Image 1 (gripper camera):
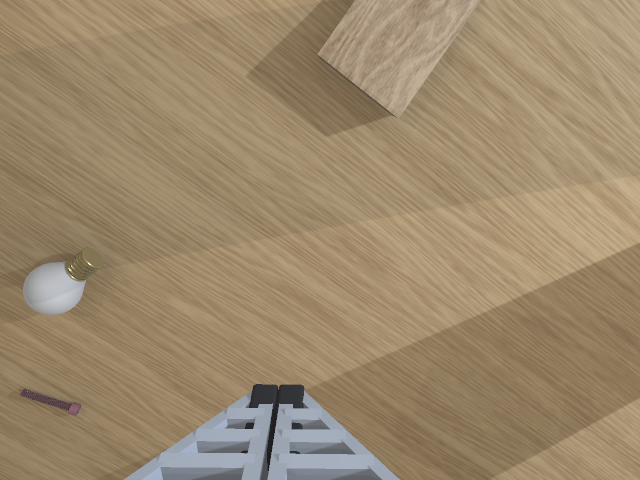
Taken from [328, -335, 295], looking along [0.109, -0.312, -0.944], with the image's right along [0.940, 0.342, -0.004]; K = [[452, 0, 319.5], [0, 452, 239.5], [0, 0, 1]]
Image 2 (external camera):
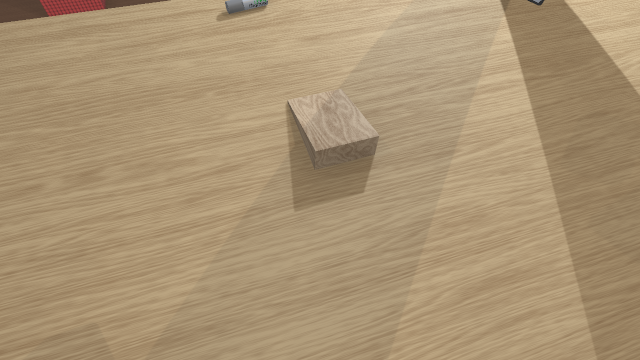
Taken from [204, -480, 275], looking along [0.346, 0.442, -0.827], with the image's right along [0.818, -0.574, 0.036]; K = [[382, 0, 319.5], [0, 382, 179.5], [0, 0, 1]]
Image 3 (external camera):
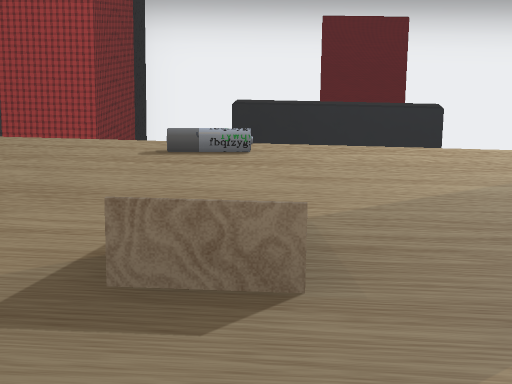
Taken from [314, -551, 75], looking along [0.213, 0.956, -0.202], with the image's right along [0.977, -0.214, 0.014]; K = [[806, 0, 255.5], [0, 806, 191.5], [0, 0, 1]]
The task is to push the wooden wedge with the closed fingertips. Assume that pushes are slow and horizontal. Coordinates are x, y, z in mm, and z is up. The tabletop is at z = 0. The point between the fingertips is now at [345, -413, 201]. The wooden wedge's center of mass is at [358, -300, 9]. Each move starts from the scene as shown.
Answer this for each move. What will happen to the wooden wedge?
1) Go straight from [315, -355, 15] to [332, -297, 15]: It slides, and turns clockwise by about 35° (seen from above).
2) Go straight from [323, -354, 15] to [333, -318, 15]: It slides, and turns clockwise by about 10° (seen from above).
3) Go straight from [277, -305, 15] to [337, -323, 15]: It slides, and turns counterclockwise by about 25° (seen from above).
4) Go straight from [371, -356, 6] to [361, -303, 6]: It slides, and turns counterclockwise by about 20° (seen from above).
